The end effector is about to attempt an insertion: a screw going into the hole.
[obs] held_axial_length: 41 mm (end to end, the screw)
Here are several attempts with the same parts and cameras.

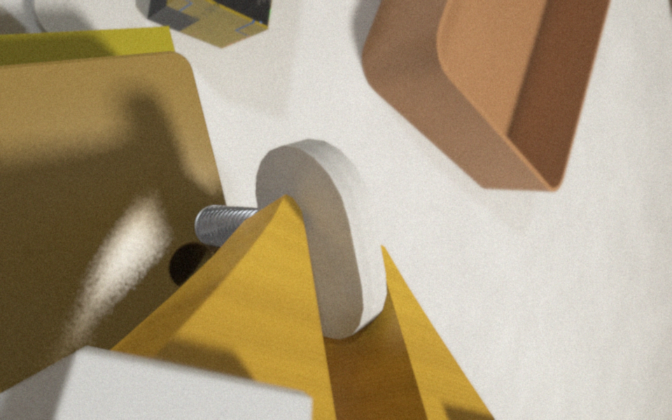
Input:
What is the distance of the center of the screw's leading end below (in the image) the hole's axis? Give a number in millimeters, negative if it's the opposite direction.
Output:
-8.5
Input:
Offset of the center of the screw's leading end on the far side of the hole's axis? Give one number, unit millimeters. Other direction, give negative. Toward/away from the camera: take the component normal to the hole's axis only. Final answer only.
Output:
+0.7

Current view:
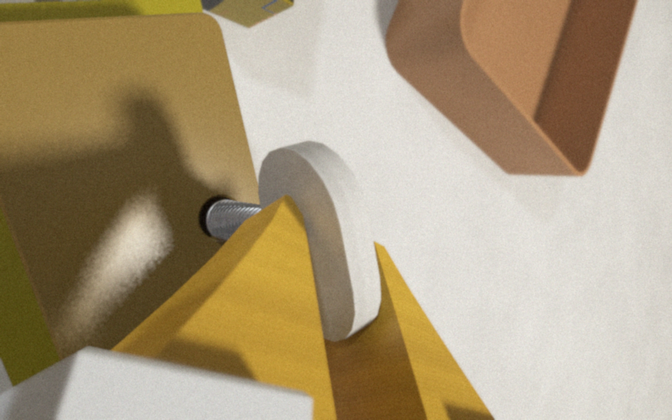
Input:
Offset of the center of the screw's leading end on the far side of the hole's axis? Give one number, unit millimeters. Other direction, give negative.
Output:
-0.1

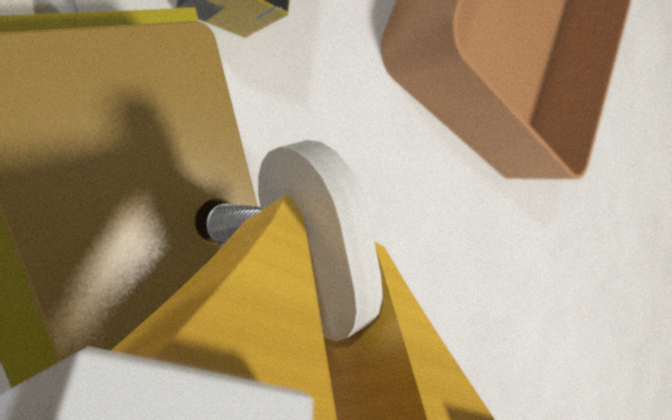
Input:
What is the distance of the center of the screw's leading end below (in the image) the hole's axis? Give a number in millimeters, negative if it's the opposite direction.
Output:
0.0
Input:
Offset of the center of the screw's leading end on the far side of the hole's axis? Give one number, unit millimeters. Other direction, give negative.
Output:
0.0

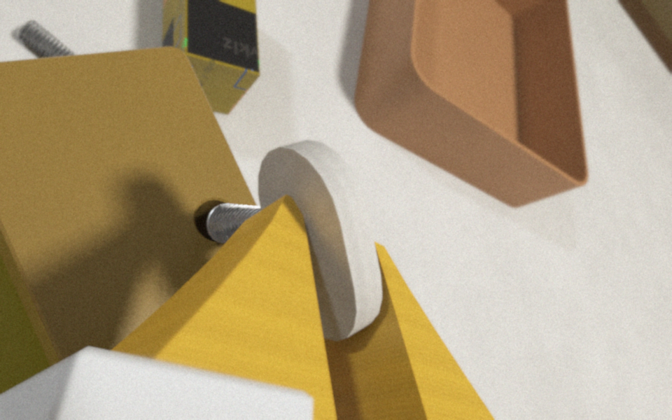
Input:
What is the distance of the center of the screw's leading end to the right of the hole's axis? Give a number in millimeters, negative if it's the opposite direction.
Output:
+0.9
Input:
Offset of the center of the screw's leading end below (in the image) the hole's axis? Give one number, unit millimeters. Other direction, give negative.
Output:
+1.1

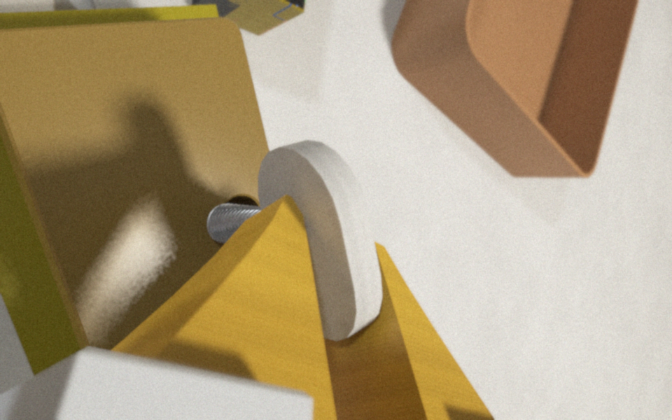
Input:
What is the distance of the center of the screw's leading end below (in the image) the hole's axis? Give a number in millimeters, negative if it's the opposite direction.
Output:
+1.8
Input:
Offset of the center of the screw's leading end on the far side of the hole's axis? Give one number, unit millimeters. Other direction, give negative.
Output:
-4.0

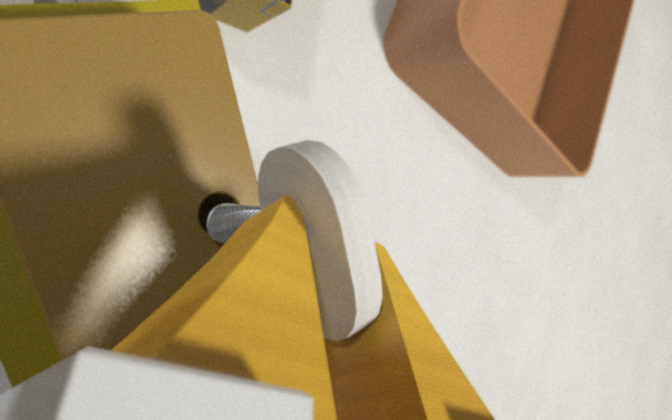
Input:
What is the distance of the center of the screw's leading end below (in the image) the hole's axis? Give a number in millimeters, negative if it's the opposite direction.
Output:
+1.4
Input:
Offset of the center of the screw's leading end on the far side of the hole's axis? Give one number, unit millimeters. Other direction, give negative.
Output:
+0.4

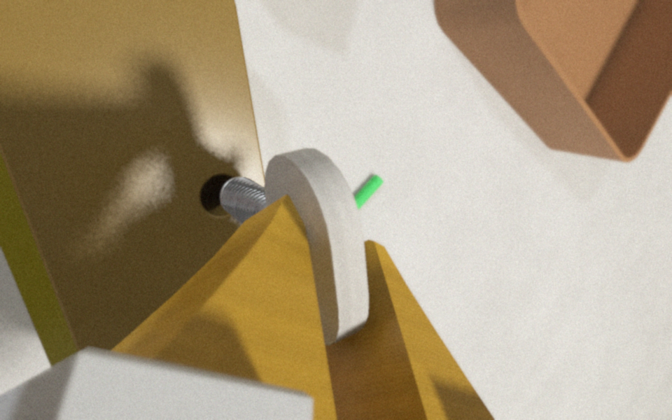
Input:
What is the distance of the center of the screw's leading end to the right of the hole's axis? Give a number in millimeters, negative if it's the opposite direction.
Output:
+2.1
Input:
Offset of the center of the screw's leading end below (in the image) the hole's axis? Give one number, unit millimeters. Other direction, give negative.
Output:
-0.9
